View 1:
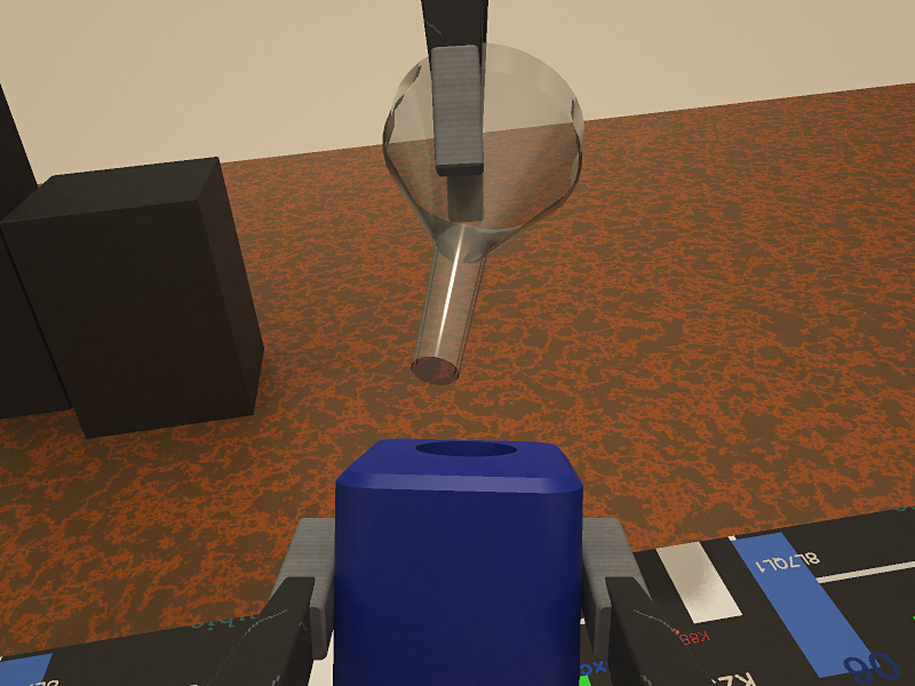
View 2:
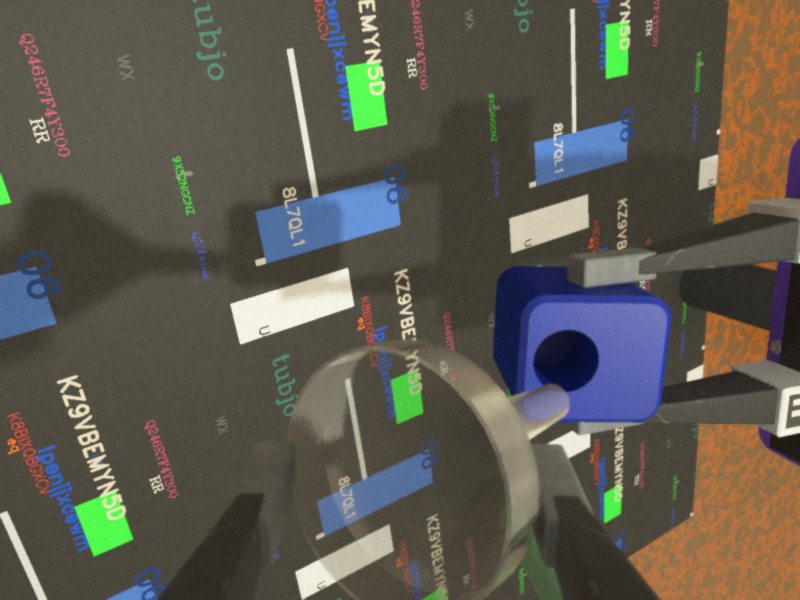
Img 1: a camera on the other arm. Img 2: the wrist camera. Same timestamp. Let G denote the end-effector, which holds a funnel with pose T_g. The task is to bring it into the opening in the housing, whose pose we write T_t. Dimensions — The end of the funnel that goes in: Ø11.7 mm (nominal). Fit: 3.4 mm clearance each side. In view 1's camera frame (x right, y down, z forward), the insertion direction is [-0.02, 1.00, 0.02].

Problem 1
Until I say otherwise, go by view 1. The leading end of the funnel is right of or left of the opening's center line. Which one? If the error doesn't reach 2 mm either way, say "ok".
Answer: Left
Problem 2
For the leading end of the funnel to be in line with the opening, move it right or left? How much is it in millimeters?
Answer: Right, 6 mm
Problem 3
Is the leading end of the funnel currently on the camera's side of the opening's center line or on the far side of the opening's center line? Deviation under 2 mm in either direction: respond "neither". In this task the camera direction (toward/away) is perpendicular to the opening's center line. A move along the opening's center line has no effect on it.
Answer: Far side
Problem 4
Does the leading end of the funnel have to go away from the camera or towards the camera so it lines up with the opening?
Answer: Towards
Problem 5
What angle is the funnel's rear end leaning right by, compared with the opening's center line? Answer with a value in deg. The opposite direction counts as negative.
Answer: 8.6
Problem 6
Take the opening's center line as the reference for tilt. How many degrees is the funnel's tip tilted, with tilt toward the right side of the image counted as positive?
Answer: -8.6°
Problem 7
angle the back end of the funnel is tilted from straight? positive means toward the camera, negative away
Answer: -37.1°
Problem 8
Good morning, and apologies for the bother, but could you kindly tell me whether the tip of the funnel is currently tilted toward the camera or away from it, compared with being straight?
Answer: Toward
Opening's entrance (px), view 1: (466, 448)
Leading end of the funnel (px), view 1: (435, 371)
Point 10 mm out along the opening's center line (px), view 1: (467, 393)
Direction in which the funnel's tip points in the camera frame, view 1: [-0.16, 0.80, -0.58]
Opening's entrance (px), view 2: (566, 361)
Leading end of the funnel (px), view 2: (552, 401)
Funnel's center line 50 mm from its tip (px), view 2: (452, 451)
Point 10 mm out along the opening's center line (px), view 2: (576, 374)
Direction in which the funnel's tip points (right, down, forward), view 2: [0.59, -0.08, 0.81]
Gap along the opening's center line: 14 mm
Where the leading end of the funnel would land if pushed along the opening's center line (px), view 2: (540, 382)
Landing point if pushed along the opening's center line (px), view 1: (434, 442)
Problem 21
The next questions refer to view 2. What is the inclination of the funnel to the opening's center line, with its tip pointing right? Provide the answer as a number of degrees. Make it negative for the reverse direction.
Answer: 37.0
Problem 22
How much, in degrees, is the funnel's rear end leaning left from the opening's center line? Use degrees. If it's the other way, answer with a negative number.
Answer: 37.0
